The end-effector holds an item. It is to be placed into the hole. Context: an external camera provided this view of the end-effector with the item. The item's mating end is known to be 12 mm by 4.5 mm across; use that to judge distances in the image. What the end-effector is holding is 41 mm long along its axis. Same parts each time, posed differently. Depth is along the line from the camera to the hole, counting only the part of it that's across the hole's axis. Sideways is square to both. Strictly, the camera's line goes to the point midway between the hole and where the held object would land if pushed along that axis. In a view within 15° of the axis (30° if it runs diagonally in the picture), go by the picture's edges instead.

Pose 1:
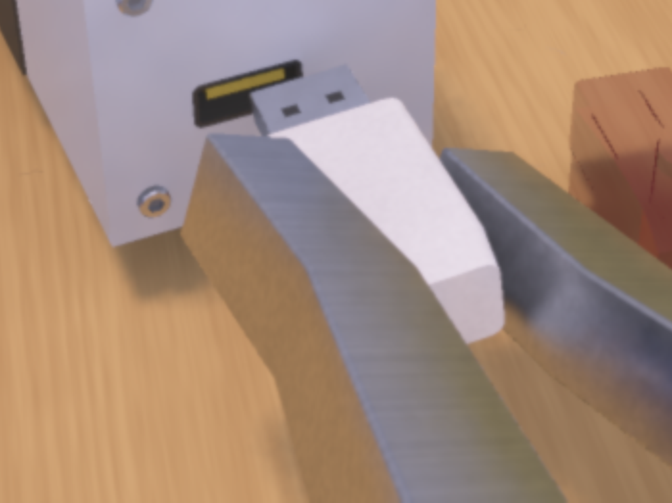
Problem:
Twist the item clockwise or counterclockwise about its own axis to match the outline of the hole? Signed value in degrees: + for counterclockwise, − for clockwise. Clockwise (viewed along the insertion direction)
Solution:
-6
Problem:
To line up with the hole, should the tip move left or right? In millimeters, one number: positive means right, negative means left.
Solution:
-5
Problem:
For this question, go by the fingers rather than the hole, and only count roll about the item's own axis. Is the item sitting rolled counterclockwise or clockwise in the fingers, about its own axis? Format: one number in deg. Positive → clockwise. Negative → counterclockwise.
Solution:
-28
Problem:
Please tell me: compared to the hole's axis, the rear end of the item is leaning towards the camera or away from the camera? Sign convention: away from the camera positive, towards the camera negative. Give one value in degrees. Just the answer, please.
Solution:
-5
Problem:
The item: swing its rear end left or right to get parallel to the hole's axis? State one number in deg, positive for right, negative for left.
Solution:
+4
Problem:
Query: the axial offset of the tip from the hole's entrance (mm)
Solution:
3 mm

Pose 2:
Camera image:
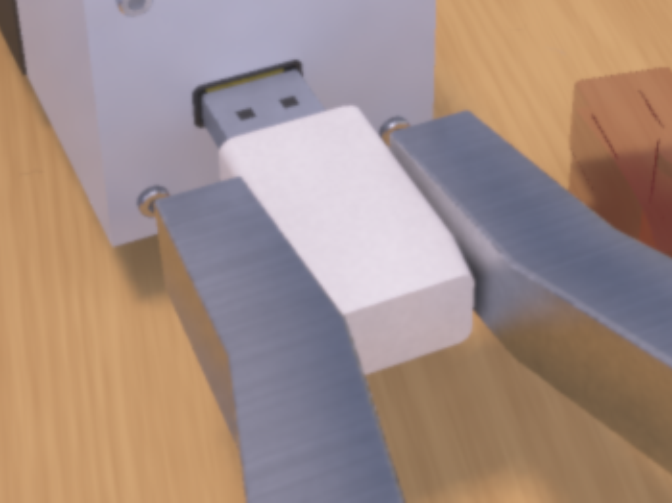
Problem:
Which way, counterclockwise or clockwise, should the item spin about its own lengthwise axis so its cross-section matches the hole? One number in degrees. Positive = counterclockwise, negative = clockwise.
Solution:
0
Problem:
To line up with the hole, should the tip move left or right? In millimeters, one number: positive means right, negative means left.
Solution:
0
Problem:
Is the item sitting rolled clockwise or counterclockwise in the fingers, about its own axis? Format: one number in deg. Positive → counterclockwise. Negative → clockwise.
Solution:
0
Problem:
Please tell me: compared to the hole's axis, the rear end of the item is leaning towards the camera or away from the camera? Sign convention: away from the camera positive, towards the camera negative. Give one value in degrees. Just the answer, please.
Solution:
0
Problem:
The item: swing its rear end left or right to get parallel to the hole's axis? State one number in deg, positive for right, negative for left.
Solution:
0
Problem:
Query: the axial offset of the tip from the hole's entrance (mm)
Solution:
1 mm

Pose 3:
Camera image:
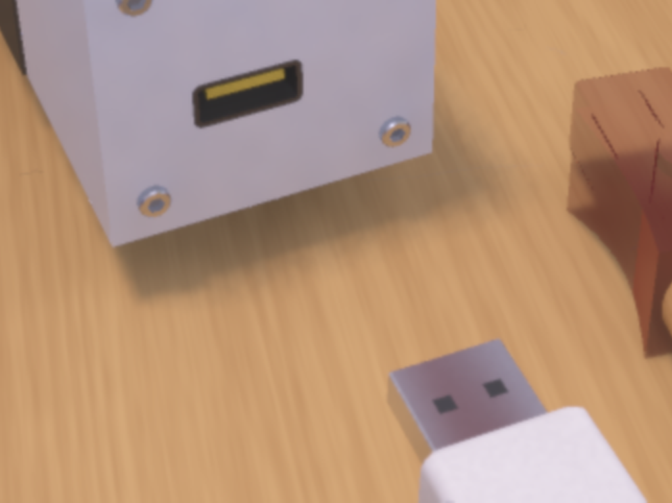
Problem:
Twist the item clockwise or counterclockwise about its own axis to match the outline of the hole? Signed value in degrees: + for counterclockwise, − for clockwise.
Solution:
+1
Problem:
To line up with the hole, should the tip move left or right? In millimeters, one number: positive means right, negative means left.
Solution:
-1
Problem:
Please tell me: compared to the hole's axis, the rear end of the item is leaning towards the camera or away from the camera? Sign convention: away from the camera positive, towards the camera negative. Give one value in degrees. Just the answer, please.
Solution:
+2
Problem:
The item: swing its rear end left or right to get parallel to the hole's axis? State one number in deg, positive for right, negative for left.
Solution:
+2
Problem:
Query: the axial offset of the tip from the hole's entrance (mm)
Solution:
47 mm

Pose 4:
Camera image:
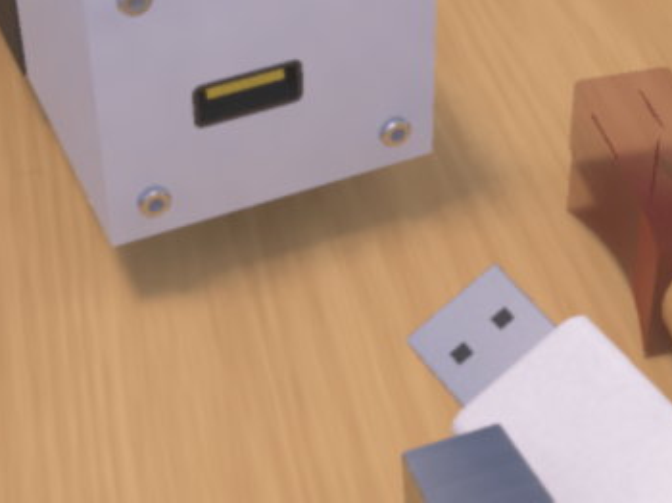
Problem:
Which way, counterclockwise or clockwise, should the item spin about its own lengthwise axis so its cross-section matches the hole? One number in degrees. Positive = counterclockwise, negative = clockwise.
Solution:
-26
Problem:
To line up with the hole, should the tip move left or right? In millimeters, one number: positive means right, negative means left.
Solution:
-5
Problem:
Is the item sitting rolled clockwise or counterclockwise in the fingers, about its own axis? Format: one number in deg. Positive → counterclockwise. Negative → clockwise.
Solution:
+26
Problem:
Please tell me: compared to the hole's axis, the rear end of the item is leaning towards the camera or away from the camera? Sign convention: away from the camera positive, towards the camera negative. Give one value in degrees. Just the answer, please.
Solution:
+5
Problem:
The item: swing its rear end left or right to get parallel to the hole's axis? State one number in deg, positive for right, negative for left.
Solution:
-6
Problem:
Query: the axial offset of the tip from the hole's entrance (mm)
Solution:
40 mm

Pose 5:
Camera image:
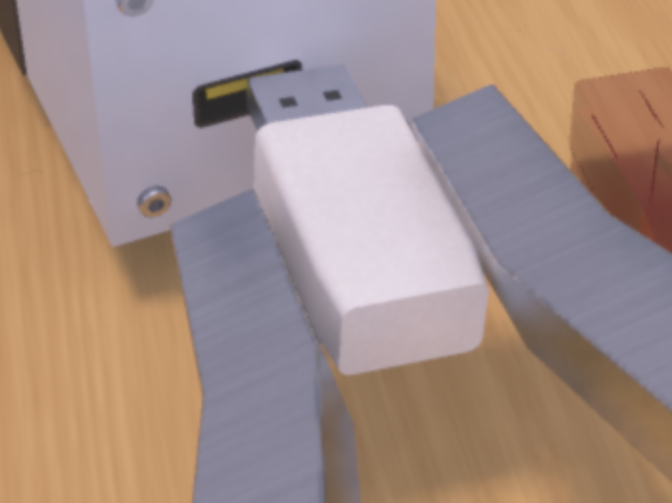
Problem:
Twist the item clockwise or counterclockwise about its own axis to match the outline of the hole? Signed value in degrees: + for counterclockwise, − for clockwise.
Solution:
+3
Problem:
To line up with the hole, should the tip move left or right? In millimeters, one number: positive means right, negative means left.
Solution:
-5
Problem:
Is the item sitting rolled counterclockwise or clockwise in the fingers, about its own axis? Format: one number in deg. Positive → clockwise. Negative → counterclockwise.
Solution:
+19
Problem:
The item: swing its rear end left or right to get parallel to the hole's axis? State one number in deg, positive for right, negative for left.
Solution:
+6
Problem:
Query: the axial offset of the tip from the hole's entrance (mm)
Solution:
1 mm

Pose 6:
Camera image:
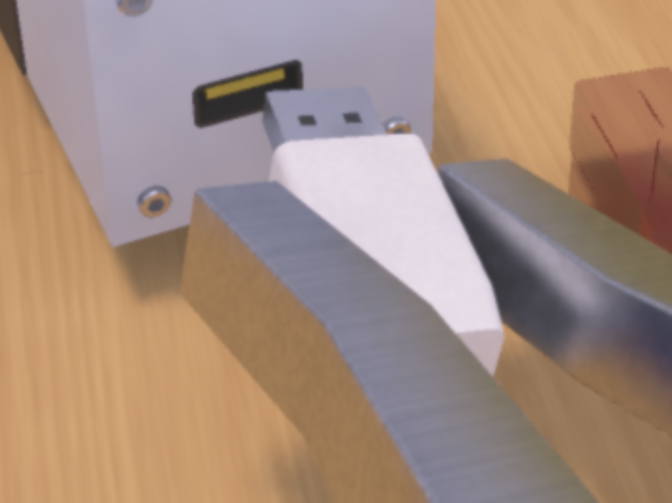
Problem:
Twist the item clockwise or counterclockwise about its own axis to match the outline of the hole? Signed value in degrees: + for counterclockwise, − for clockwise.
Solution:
+9
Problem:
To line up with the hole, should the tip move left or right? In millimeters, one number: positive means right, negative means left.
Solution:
-6
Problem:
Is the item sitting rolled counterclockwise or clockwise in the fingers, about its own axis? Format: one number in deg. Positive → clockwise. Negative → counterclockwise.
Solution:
-10
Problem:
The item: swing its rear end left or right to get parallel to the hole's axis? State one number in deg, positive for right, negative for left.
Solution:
+8
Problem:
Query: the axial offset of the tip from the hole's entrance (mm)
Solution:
6 mm

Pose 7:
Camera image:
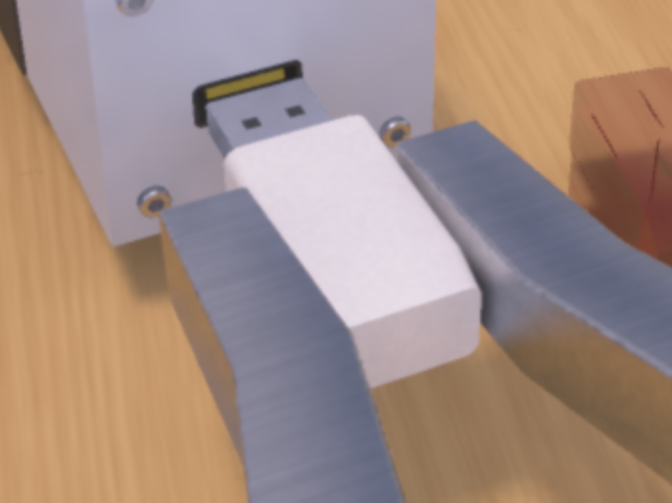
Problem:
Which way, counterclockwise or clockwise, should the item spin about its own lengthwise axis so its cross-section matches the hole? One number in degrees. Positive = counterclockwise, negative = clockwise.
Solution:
0
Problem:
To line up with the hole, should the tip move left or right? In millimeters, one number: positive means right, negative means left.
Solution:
0
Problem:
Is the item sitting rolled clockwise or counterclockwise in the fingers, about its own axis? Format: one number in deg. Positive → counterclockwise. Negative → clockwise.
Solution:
0
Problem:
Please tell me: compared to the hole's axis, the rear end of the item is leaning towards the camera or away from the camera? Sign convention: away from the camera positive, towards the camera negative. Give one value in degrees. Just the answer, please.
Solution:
0
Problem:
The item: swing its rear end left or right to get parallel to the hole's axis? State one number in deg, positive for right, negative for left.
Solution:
0
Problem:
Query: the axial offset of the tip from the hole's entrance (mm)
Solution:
2 mm

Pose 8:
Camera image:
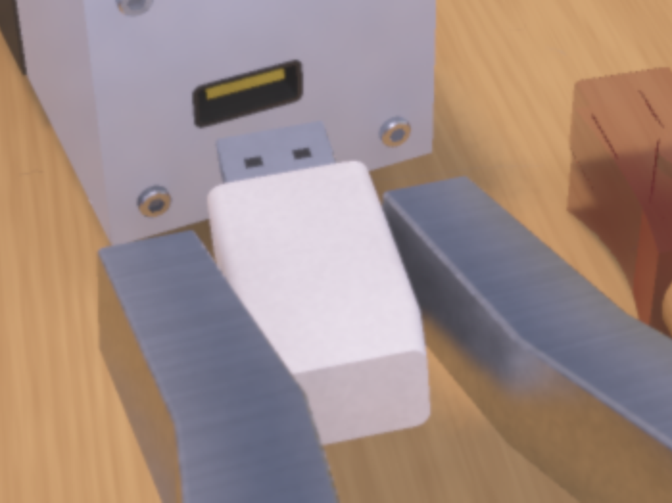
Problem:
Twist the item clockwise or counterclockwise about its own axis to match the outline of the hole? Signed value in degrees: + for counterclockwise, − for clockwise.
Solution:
-2
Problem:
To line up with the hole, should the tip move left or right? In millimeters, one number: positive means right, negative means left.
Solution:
+1
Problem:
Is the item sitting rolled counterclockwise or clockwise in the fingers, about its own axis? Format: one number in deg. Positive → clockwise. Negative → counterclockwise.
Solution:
-9
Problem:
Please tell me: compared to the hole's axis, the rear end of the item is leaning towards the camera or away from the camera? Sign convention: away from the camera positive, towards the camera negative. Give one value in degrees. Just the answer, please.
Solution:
-9
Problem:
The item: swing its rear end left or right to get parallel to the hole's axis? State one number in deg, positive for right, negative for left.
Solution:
+10
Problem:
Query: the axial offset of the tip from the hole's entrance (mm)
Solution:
12 mm
